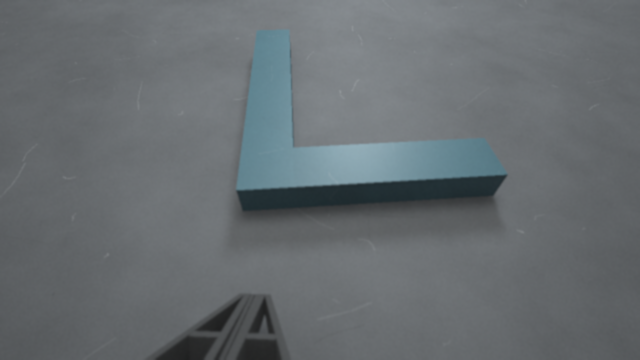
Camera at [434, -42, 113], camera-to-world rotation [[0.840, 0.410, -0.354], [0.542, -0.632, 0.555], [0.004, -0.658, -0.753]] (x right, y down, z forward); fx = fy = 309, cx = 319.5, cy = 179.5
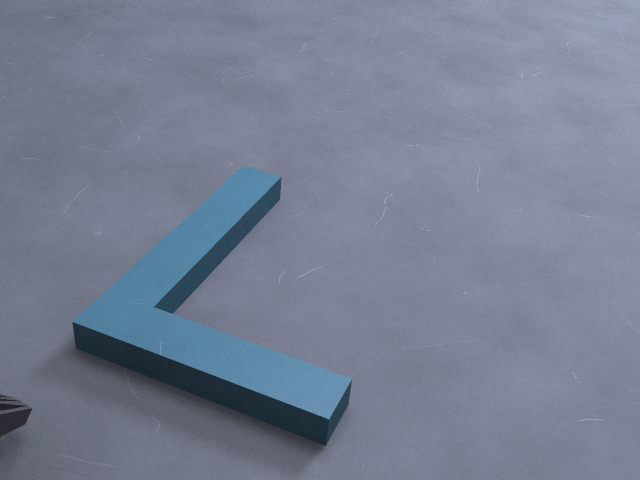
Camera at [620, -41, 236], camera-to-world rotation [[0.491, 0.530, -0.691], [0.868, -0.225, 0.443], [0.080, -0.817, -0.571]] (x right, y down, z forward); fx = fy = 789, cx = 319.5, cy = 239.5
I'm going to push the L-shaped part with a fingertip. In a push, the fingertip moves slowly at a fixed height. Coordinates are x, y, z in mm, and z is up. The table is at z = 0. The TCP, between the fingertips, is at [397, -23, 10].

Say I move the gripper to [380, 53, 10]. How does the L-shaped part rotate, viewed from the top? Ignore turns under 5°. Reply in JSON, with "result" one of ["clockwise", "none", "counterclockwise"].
{"result": "counterclockwise"}
